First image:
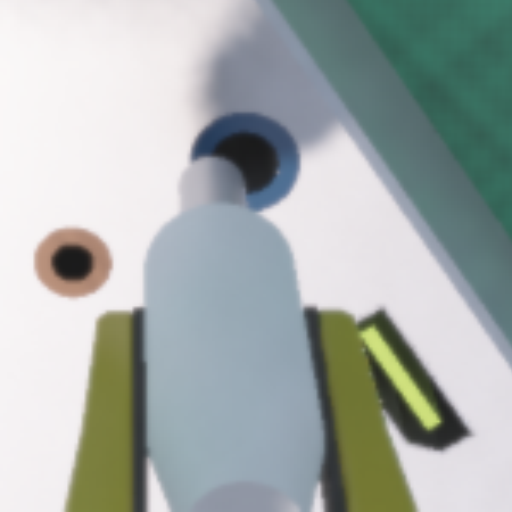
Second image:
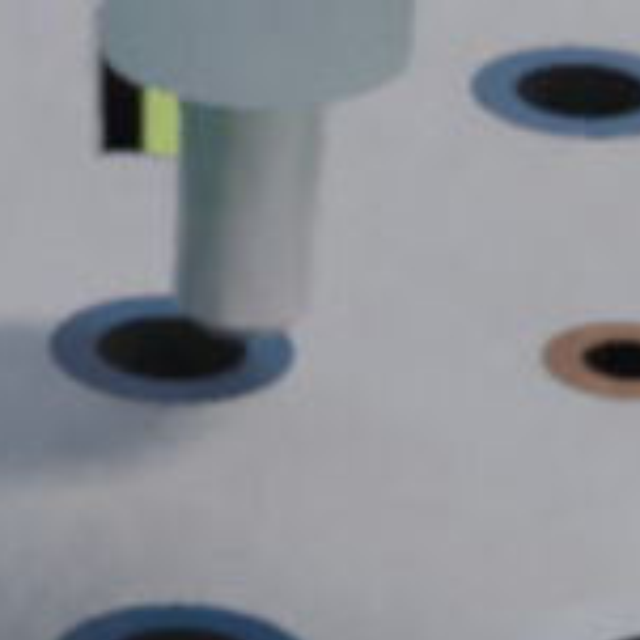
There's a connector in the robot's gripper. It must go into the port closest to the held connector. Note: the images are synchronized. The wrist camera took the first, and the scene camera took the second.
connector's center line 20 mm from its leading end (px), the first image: (227, 360)
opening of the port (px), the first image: (244, 163)
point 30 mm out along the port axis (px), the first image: (279, 448)
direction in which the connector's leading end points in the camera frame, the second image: [-0.01, 0.84, 0.54]
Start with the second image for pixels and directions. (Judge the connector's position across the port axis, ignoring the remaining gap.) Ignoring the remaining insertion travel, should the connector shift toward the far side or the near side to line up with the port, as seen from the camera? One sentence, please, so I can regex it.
It should shift toward the far side.
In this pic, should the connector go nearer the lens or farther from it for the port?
Farther
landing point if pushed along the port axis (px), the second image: (240, 368)
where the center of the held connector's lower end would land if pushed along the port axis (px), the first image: (209, 164)
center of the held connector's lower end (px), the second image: (243, 316)
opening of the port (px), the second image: (171, 349)
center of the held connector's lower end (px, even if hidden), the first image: (210, 180)
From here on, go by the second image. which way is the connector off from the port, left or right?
right
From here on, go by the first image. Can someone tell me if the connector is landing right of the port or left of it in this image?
It's landing left of it.
